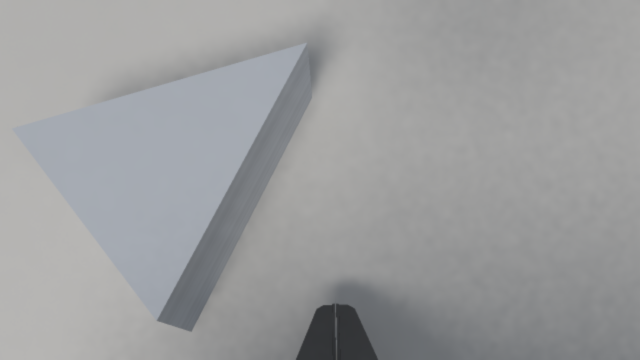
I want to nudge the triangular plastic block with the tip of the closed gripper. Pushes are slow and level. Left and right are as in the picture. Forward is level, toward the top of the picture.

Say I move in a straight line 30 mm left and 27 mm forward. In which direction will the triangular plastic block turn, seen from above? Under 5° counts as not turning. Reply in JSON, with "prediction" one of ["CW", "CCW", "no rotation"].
{"prediction": "no rotation"}
